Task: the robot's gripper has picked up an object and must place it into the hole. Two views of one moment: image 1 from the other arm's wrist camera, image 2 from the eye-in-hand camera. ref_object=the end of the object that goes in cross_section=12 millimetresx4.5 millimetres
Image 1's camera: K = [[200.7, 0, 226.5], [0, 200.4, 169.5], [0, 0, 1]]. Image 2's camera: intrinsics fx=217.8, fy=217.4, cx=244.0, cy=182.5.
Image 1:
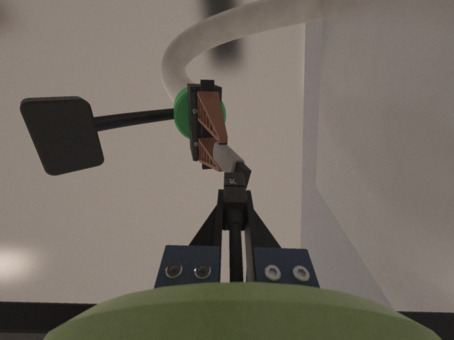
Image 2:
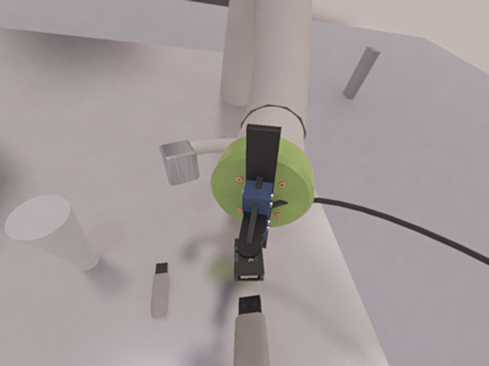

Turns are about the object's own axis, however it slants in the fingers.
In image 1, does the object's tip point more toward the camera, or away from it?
Toward
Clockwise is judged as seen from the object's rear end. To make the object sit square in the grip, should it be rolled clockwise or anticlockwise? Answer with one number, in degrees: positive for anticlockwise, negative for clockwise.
-11
